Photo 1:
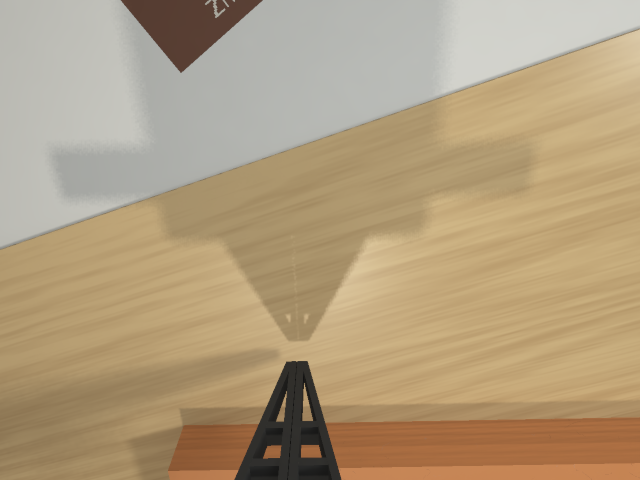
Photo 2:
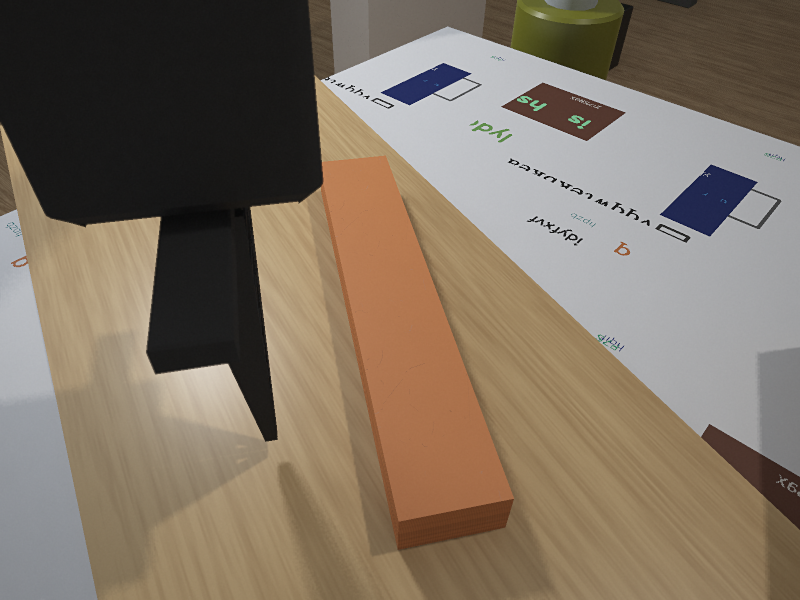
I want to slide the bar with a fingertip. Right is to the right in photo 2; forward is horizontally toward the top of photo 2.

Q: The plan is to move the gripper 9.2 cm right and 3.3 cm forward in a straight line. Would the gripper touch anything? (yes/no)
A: yes
